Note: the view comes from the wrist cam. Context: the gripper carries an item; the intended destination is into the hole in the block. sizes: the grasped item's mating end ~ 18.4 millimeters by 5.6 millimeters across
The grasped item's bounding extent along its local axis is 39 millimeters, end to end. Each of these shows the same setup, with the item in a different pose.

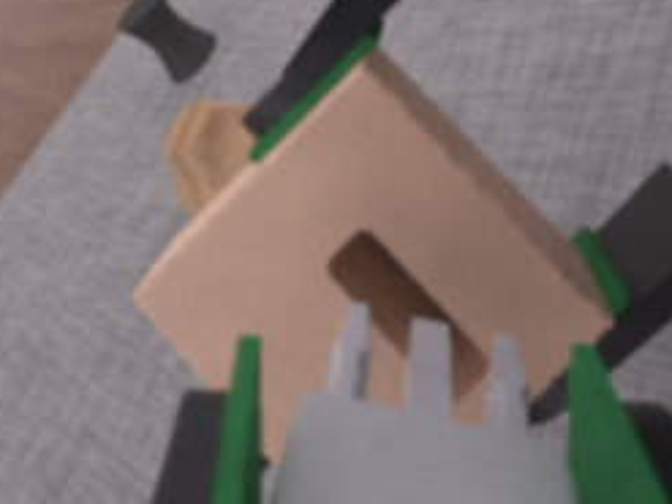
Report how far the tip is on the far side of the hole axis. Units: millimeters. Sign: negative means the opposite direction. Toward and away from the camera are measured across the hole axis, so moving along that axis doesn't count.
0.4

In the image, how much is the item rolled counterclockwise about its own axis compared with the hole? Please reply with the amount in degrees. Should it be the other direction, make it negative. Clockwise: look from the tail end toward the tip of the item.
38

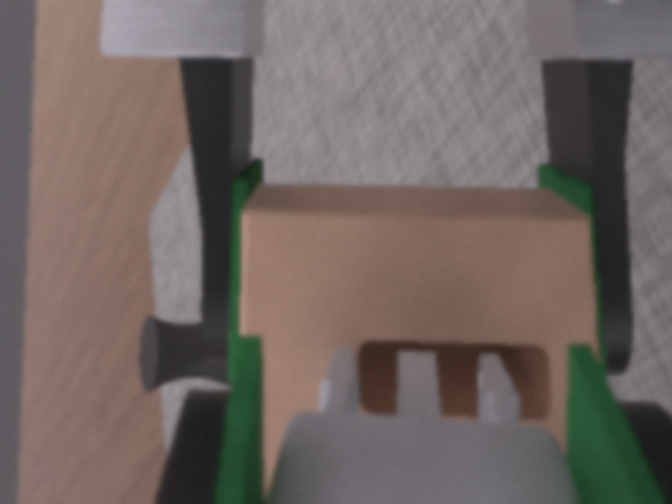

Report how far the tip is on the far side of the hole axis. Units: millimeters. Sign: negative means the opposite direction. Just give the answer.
-1.2

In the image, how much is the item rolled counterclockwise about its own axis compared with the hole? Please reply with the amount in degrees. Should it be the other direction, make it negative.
0

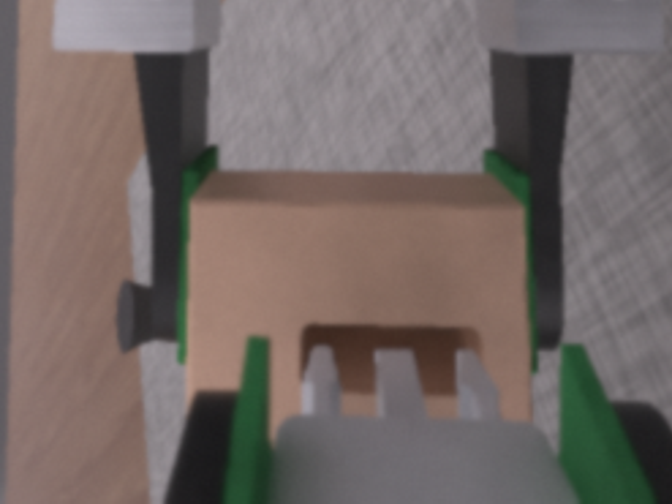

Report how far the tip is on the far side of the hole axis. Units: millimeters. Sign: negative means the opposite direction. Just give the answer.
0.0

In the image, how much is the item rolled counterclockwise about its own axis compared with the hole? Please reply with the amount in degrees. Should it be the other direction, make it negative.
0

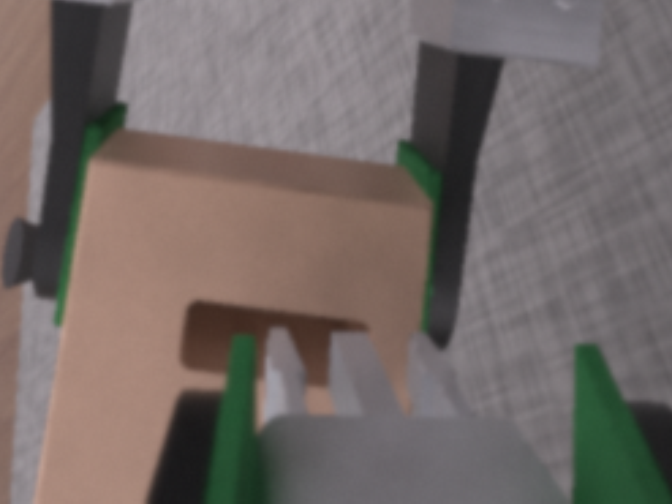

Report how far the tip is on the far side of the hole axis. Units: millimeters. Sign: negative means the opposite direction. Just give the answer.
2.0

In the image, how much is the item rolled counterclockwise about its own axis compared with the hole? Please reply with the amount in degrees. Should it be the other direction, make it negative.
3

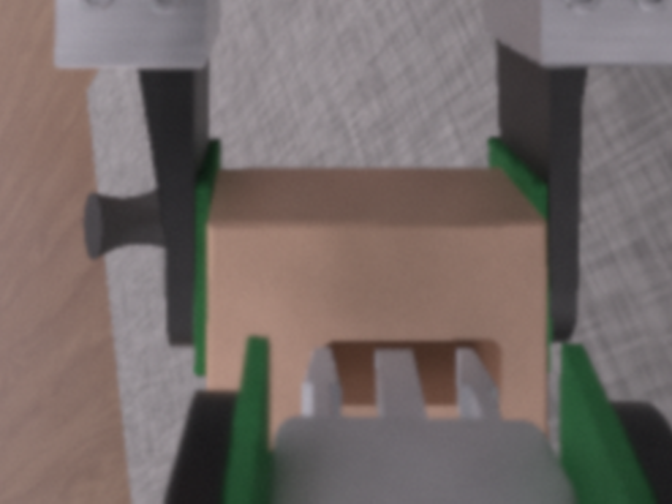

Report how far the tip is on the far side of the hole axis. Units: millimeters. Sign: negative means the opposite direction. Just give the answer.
-2.9

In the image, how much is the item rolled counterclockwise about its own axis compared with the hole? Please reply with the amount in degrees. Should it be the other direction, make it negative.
0

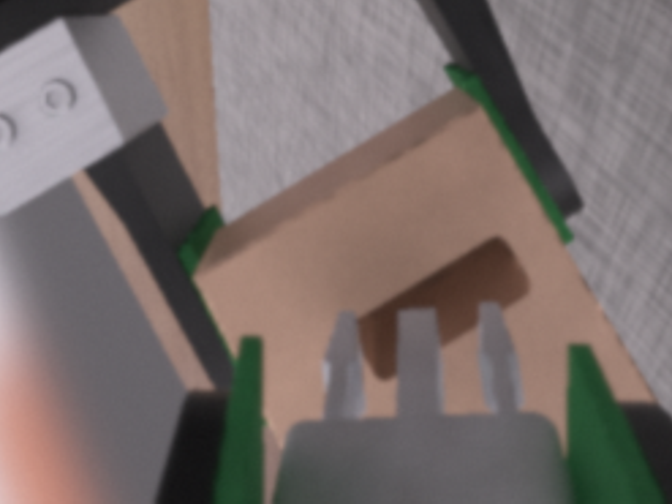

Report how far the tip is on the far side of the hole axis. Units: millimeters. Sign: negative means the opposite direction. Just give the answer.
0.3

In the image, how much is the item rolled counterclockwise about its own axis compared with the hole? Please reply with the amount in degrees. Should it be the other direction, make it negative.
-23
